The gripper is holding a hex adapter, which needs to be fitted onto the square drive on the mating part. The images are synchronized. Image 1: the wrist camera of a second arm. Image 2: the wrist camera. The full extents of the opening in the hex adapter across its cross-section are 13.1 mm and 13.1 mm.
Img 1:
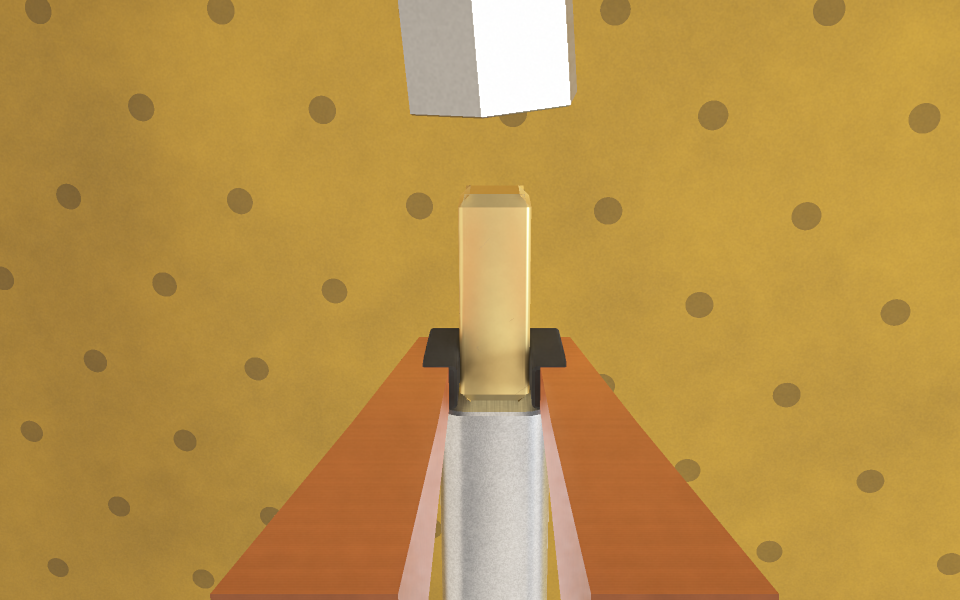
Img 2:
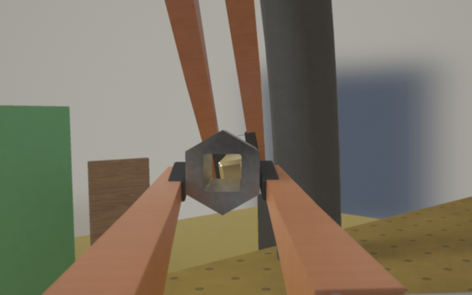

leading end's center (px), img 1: (496, 104)
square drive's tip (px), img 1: (494, 189)
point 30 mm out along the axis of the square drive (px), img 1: (494, 13)
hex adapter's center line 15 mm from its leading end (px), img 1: (488, 10)
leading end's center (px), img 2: (226, 164)
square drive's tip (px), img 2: (232, 173)
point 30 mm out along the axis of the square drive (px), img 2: (226, 184)
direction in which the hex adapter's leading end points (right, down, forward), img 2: [0.00, -0.04, 1.00]
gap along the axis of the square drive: 1.55 cm
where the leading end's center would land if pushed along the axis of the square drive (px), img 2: (229, 159)
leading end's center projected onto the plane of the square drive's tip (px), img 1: (496, 196)
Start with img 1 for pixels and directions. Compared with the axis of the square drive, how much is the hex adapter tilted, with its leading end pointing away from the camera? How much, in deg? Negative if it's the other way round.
3
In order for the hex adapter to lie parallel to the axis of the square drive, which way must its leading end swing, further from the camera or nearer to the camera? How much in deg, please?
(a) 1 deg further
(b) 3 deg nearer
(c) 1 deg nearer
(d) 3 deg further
b
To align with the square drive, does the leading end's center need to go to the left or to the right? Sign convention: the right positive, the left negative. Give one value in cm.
-0.03
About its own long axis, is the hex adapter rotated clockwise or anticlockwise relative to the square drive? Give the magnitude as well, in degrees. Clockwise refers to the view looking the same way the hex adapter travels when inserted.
clockwise, 9 deg
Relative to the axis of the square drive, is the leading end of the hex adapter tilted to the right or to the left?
right
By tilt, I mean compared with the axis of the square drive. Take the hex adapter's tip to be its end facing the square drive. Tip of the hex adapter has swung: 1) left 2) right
2
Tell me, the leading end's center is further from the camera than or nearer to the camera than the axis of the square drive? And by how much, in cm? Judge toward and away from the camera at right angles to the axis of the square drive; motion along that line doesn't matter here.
nearer, 0.69 cm
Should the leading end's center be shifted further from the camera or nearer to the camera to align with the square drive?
further
